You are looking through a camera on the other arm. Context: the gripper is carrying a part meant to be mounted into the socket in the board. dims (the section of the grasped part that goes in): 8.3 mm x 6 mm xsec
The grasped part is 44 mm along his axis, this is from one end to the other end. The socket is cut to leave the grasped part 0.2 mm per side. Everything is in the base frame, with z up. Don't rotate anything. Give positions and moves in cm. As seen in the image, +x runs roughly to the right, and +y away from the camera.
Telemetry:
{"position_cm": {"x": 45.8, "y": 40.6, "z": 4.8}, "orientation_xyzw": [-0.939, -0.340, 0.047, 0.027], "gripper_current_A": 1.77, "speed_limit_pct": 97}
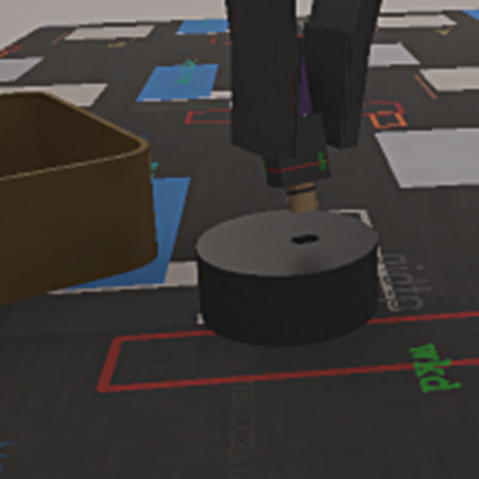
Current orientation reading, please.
[-0.939, -0.340, 0.047, 0.027]

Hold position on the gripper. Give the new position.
{"x": 45.8, "y": 40.6, "z": 4.8}
